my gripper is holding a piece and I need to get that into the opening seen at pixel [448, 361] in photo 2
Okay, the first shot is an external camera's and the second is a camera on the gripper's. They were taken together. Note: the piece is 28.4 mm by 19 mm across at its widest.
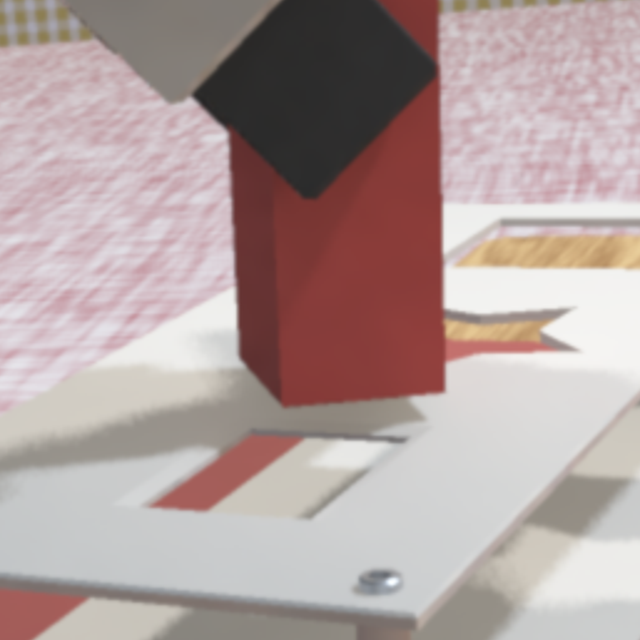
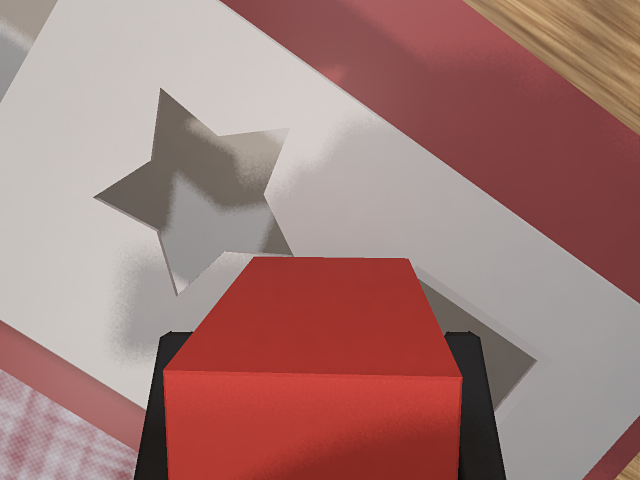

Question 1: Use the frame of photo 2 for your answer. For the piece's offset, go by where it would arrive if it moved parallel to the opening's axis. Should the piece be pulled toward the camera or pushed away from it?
pushed
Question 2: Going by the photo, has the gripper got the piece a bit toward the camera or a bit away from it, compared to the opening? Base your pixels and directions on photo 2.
A bit toward the camera, 18.0 mm.
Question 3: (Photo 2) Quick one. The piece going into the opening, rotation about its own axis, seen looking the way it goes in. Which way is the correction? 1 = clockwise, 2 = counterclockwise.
1
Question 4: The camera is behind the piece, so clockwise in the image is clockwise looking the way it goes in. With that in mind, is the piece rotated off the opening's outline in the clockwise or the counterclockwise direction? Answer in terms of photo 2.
It's rotated off in the counterclockwise direction.
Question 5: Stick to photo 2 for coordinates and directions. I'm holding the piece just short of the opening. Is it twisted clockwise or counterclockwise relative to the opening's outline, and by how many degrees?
Counterclockwise, 35 degrees.
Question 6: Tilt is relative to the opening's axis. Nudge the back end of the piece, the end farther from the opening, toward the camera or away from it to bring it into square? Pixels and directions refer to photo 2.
Away from it
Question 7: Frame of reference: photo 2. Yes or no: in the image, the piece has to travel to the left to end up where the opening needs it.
No
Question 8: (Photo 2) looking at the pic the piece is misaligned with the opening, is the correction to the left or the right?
to the right
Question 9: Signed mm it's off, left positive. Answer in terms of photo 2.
18.7 mm
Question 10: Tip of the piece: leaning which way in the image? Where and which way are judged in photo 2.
Right
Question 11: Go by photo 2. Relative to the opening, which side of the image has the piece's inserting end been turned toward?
Right
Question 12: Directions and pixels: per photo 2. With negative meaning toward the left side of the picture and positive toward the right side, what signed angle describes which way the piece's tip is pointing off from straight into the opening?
+2°
